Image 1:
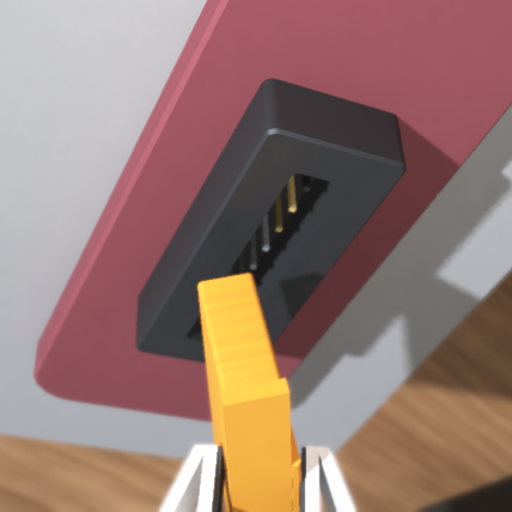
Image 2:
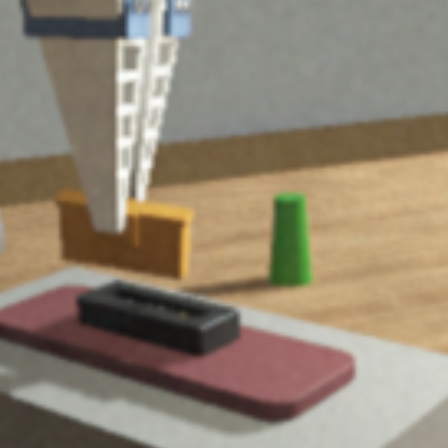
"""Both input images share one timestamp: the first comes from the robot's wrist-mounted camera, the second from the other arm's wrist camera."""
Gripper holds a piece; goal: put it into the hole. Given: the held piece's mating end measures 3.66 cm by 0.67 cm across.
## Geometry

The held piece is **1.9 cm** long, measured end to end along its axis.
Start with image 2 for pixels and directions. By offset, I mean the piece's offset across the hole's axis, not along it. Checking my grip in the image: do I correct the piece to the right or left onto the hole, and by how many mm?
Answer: Right, 8 mm
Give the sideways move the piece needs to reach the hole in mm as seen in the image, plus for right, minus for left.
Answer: +8 mm
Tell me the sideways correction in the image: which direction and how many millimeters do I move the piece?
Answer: Right, 8 mm
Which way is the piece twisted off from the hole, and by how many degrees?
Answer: Counterclockwise, 24°
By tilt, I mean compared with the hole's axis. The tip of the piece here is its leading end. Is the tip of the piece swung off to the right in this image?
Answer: No.
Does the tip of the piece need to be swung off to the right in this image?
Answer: Yes.
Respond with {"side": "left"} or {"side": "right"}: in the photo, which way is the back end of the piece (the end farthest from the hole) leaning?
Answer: {"side": "right"}
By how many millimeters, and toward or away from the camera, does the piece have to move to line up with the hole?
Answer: 7 mm toward the camera.
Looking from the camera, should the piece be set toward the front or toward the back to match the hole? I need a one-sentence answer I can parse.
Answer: It should be set toward the front.
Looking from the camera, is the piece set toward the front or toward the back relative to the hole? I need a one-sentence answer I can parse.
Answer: It is set toward the back.
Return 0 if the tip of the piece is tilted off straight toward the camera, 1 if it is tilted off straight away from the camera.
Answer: 1
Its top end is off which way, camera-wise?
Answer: Toward the camera.
